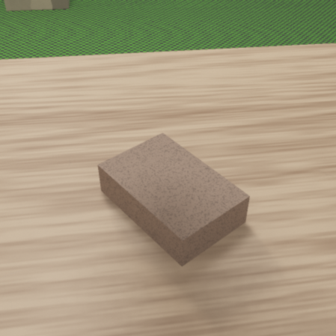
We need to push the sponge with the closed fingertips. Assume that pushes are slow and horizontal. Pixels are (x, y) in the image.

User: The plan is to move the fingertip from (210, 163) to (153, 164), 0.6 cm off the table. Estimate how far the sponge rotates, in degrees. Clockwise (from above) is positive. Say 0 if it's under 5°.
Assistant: -27
